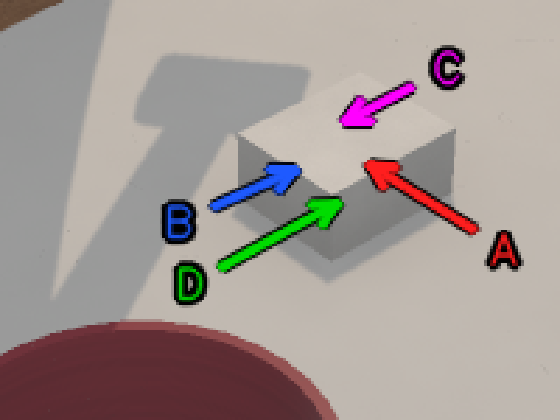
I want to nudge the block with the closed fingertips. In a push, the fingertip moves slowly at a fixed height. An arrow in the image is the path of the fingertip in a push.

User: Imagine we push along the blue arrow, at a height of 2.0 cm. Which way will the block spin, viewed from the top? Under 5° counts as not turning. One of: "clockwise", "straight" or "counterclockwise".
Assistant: straight

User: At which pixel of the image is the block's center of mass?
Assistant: (346, 163)

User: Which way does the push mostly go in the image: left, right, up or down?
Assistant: right

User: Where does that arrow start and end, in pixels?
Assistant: From (214, 206) to (294, 170)
